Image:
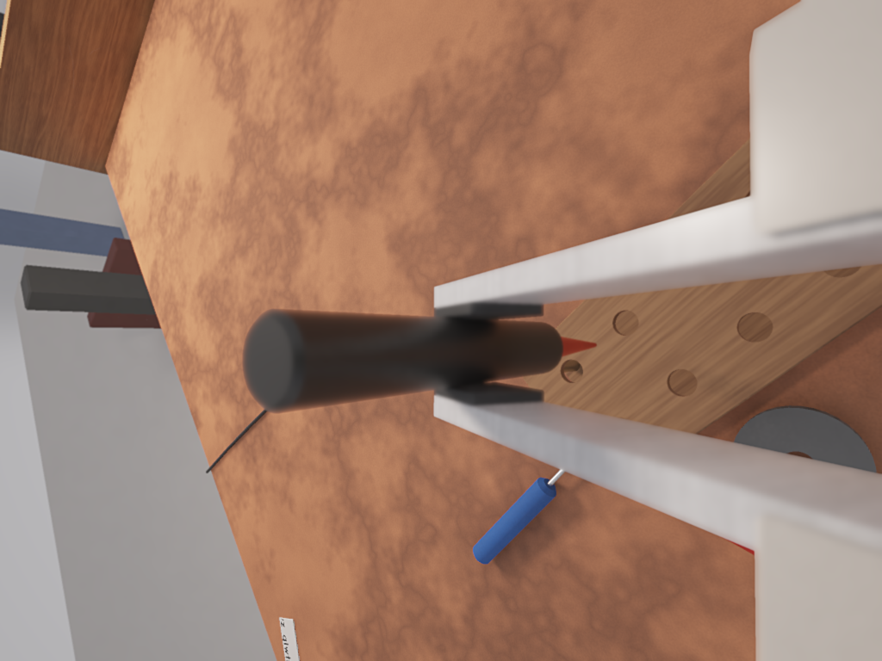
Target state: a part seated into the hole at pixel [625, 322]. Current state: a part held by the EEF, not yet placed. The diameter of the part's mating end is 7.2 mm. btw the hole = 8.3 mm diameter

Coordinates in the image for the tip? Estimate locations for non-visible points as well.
(594, 345)
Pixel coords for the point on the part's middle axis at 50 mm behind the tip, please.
(515, 348)
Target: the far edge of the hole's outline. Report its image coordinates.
(612, 322)
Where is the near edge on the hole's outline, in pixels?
(638, 323)
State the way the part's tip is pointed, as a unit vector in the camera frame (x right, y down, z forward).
[0.61, 0.01, 0.79]
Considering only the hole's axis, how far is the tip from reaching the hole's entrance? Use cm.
1.33 cm
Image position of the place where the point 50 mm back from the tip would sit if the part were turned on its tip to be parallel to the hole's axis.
(511, 347)
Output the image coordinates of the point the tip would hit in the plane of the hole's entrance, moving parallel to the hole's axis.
(609, 344)
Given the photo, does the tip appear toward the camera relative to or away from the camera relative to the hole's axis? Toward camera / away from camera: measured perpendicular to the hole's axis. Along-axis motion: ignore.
away
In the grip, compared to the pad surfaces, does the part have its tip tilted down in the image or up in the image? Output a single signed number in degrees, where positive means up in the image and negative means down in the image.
1
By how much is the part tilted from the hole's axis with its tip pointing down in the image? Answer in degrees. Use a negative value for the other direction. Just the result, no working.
0
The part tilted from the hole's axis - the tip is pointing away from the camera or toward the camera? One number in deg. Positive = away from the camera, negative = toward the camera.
1
